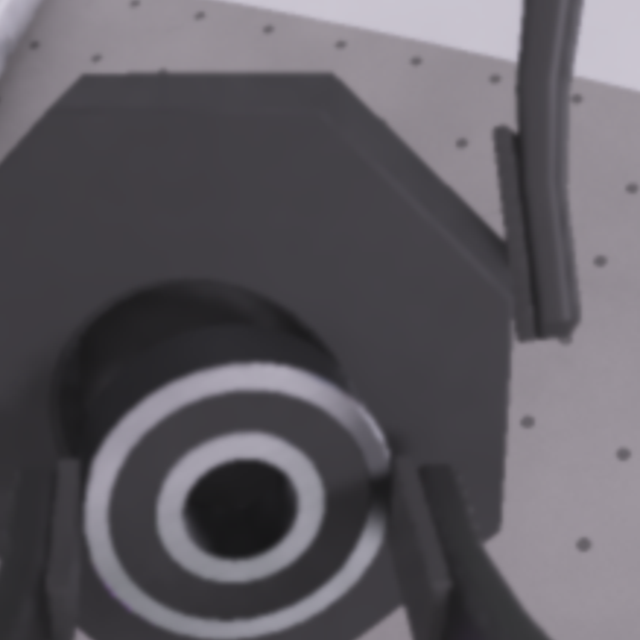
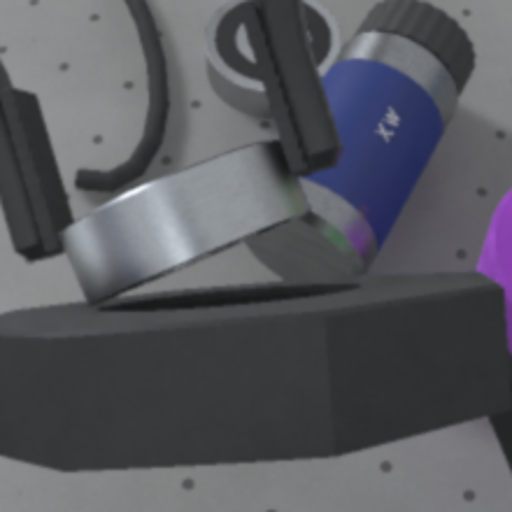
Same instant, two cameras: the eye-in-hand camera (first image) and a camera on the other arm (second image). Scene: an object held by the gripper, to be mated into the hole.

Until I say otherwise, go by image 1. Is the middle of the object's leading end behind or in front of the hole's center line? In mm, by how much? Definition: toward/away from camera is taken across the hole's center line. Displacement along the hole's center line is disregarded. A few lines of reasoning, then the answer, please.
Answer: Image 1: leading end at [225, 462], hole at [200, 425]
Image 2: leading end at [200, 258], hole at [229, 297]
Let g be the gap along the axis, d the offset away from image 1's camera, and s the offset to the right in image 1
s ≈ 4.2 mm
In image 1 it looks 3.1 mm out along the axis: 0.5 g + 0.87 d - 0.02 s = 3.1
In image 2 it looks 6.0 mm out along the axis: 1.0 g + 0.05 d + 0.03 s = 6.0
Solving: g = 5.9 mm, d = 0.3 mm
Answer: 0.3 mm behind

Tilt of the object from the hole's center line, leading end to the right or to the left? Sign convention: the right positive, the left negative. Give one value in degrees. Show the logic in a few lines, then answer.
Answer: Leading end at [225, 462]
10 mm back along its center line: [239, 505]
If it were straight, that would be at [210, 506]
The difference has a component of 26.7 px to the right
At about 9.02 px/mm, that's 26.7 / 9.02 = 3.0 mm
Its tail end leans asin(3.0 / 10) = 17° that way, so its leading end points to the left
Answer: -17

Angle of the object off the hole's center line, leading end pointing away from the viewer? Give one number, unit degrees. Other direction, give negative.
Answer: 6

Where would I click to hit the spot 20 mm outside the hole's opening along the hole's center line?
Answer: [167, 511]

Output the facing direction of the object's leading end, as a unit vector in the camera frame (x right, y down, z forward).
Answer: [-0.10, -0.44, 0.89]

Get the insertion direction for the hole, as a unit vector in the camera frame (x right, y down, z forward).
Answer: [0.22, -0.45, 0.87]

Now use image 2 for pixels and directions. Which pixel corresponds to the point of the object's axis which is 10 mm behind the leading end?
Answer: [172, 194]

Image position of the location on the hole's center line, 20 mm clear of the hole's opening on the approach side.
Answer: [216, 156]

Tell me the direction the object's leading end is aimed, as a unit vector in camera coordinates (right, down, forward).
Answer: [0.40, 0.92, -0.02]

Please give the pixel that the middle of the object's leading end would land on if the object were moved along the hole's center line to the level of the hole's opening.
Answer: [203, 298]

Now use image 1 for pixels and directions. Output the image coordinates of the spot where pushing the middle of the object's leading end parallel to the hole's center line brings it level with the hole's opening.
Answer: [233, 438]
